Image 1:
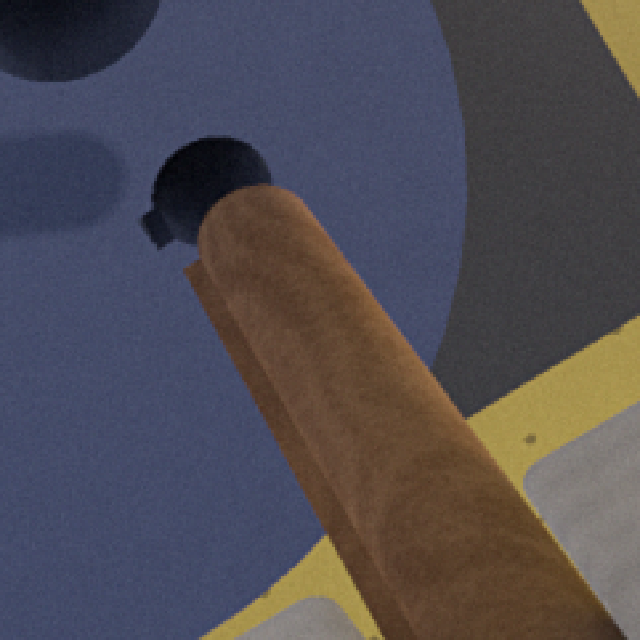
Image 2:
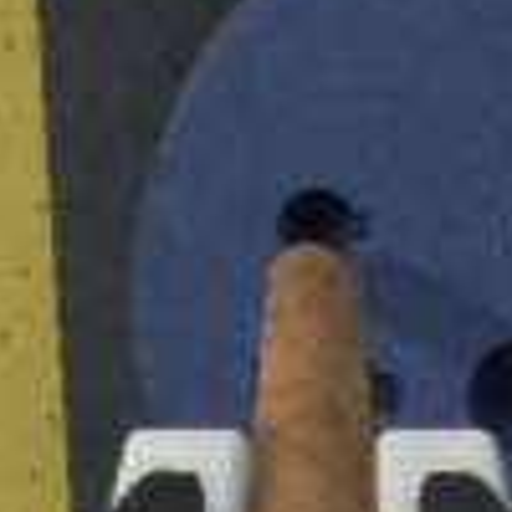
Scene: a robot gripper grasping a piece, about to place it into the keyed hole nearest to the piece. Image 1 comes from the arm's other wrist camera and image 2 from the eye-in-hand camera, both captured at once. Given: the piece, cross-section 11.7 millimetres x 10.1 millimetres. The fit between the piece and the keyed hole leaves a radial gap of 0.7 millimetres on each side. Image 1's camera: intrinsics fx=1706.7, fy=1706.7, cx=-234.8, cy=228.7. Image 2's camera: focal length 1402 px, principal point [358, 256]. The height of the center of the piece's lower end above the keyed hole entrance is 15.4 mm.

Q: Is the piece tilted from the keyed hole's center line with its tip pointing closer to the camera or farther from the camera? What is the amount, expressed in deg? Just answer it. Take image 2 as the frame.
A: Farther, 3°
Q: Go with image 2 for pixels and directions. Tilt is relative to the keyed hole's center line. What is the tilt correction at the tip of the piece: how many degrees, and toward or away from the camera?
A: 3° toward the camera
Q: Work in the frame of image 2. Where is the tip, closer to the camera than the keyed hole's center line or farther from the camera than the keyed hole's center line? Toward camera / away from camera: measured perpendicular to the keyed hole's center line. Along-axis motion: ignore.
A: Farther
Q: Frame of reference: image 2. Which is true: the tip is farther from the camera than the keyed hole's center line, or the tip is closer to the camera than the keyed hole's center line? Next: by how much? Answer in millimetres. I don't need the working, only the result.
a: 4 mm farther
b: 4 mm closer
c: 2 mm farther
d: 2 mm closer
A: c
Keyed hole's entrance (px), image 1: [211, 192]
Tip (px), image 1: [255, 237]
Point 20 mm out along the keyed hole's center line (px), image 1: [267, 281]
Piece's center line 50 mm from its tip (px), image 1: [490, 598]
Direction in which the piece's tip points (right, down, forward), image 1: [-0.03, -0.43, 0.90]
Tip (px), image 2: [307, 280]
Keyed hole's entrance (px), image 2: [317, 226]
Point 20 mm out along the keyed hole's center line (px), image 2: [317, 283]
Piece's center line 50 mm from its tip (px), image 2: [303, 460]
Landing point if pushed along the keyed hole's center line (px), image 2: [308, 237]
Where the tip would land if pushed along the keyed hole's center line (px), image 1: [213, 172]
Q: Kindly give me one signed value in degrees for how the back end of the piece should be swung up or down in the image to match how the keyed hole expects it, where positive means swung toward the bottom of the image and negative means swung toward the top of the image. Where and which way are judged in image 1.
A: -2°
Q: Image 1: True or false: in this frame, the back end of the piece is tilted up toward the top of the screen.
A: False
